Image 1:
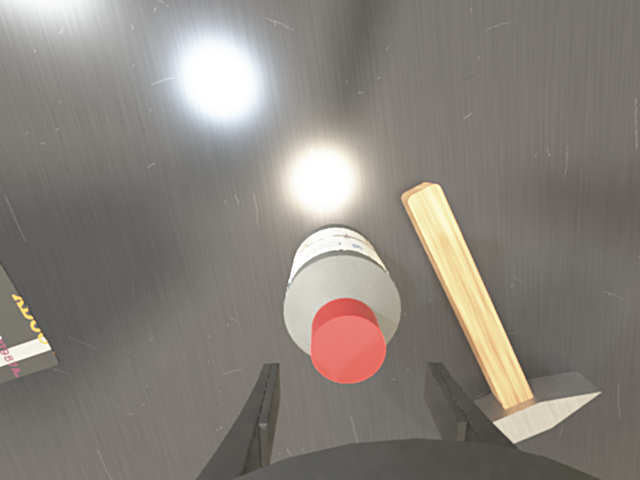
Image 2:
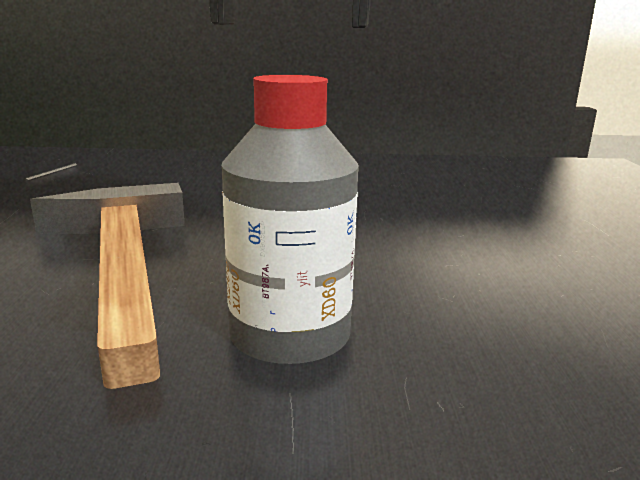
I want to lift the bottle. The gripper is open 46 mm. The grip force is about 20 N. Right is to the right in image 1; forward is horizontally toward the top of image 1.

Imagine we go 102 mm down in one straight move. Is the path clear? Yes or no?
No
